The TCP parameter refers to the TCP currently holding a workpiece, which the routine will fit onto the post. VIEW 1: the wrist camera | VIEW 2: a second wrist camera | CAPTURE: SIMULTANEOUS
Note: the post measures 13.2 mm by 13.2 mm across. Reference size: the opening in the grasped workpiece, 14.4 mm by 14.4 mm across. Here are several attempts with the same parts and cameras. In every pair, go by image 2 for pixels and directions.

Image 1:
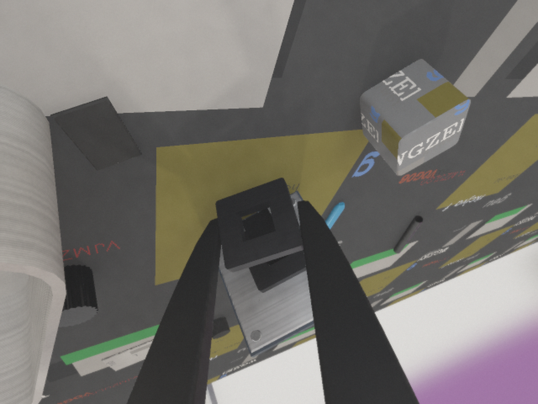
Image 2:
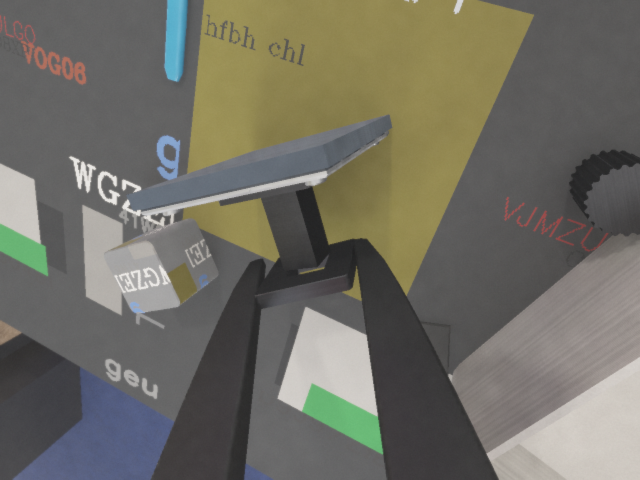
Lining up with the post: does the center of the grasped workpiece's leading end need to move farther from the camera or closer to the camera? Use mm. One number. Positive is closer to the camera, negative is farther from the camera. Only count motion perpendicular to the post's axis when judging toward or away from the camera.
-0.4
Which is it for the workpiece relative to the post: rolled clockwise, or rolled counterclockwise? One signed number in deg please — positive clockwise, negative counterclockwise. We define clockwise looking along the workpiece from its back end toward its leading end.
12
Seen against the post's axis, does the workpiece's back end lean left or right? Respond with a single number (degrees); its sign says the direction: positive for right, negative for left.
3
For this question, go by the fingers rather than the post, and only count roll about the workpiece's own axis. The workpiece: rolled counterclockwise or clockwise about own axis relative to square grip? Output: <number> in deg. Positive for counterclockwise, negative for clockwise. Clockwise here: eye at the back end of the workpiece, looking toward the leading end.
6
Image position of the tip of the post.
(308, 261)
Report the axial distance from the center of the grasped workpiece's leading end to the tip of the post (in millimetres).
1.2

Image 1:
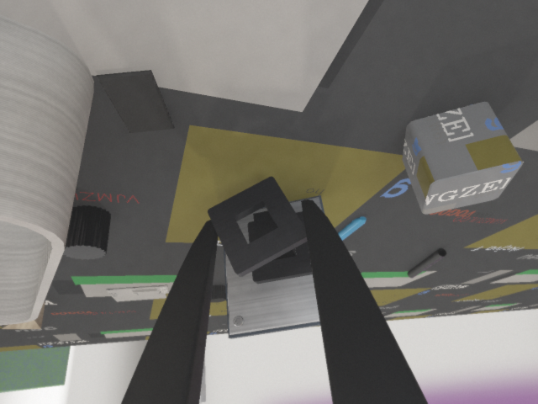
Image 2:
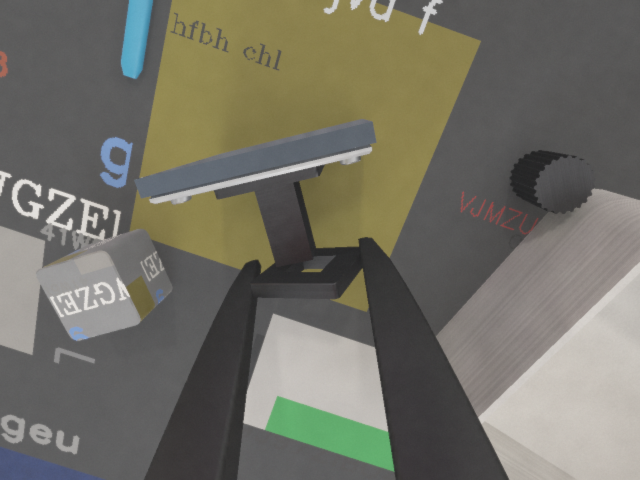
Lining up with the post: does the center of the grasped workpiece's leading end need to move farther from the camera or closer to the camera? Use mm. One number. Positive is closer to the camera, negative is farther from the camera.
-2.4
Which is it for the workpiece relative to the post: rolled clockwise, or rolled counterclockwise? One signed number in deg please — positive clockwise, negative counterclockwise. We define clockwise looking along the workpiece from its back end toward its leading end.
-20
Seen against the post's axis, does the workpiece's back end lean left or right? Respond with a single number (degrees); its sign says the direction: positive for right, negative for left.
-2
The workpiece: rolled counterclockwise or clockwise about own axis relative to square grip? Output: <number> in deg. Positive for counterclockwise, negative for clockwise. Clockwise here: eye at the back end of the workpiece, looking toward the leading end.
20
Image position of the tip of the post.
(296, 256)
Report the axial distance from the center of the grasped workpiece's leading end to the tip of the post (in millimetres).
3.0

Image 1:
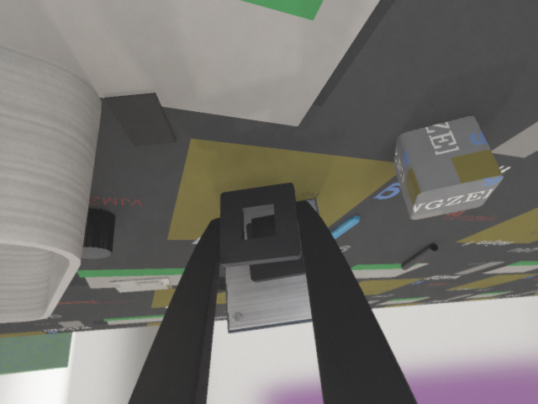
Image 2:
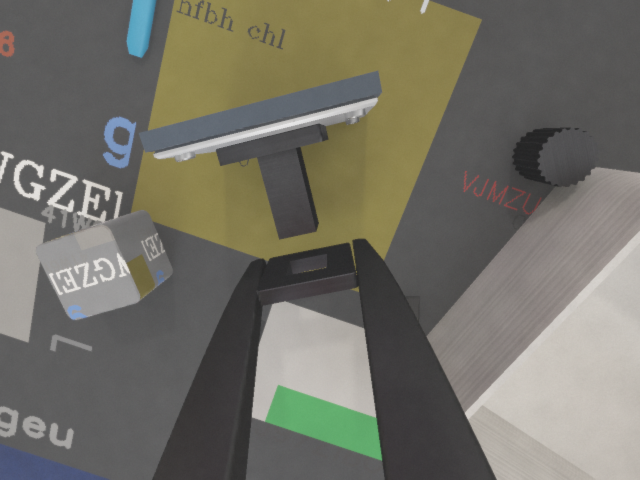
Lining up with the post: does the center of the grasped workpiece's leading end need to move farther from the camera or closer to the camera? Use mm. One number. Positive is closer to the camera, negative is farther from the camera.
-2.9
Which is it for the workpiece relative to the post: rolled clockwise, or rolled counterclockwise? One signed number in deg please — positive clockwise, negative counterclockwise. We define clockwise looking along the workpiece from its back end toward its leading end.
3
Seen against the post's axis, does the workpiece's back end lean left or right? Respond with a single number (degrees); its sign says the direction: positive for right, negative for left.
-1
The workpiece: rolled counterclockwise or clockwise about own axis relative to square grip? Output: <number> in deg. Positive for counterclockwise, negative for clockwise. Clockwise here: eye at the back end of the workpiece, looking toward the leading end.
-3
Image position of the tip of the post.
(299, 231)
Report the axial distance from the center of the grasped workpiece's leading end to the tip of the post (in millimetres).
11.8

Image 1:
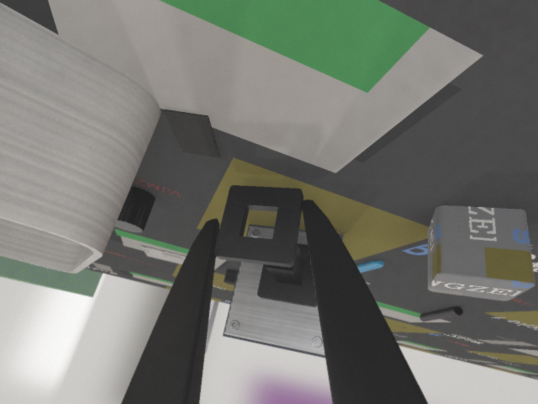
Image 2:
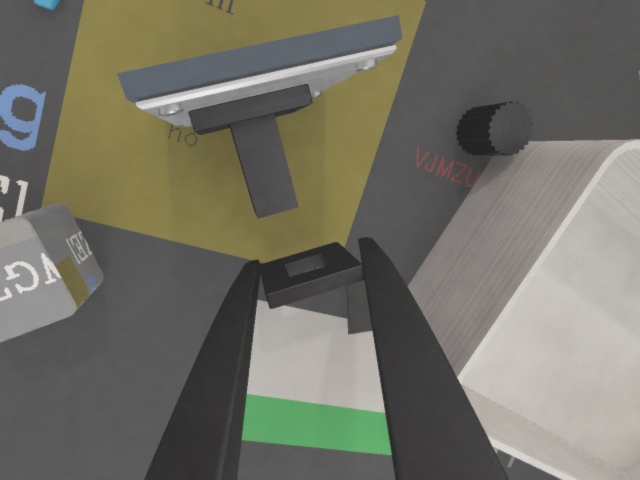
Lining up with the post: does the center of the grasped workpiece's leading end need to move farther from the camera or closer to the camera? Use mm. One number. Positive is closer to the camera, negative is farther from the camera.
6.0
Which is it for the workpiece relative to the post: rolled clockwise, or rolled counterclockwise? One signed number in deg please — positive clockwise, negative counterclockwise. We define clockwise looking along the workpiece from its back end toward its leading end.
-2
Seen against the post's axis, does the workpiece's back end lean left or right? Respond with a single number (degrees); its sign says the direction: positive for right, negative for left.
0
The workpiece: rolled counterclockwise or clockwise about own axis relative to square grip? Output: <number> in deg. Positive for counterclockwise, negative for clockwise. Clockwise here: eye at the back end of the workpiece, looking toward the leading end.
-17
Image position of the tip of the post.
(275, 209)
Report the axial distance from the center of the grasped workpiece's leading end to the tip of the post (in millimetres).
23.2

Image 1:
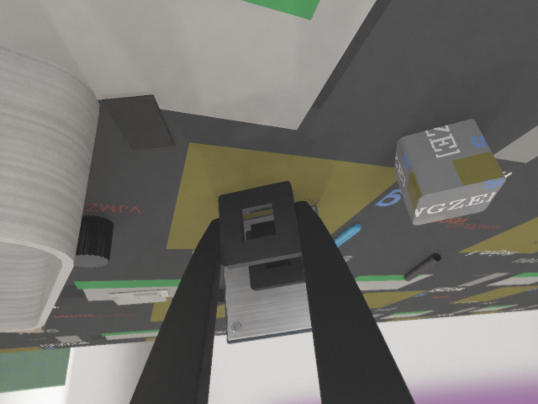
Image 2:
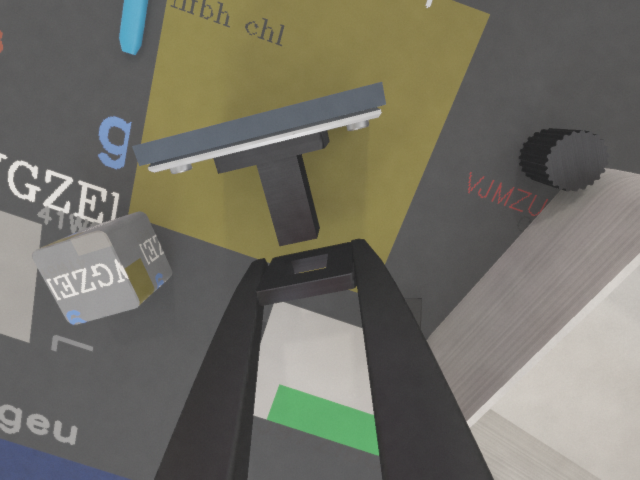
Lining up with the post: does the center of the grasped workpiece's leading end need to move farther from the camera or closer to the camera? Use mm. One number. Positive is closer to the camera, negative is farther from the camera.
0.0
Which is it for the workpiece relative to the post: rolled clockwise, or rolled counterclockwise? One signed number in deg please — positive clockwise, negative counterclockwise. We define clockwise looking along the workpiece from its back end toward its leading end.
0
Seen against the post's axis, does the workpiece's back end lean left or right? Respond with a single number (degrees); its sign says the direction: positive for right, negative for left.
0
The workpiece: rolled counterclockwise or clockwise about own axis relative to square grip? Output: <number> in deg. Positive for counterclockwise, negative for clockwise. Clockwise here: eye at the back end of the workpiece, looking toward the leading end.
0
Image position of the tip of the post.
(300, 236)
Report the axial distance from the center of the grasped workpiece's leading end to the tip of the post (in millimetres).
10.6
